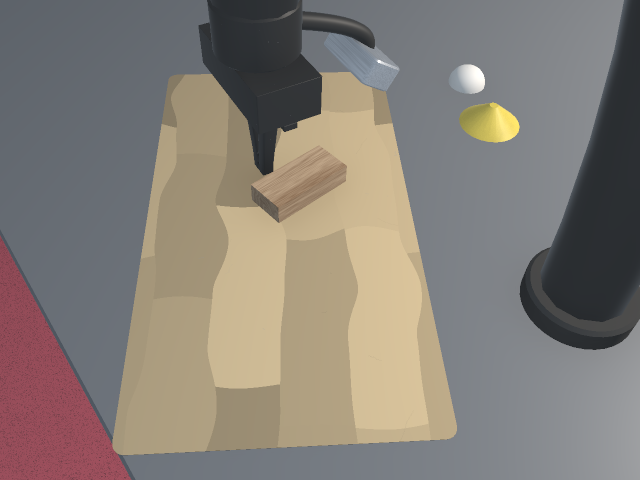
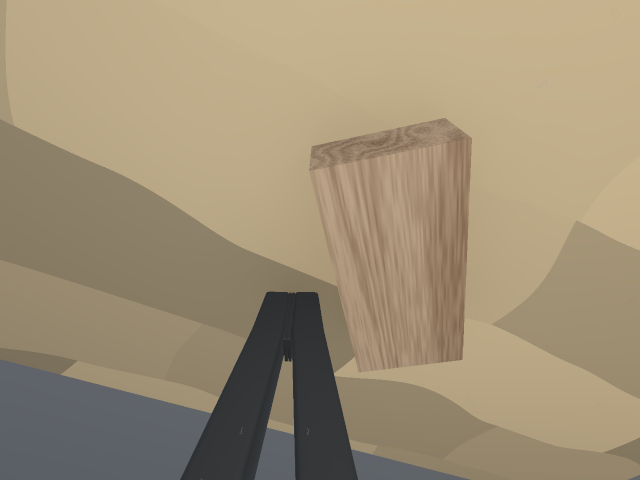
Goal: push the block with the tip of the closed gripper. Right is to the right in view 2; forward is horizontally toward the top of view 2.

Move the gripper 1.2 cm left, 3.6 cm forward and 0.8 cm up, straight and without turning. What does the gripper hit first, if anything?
Nothing
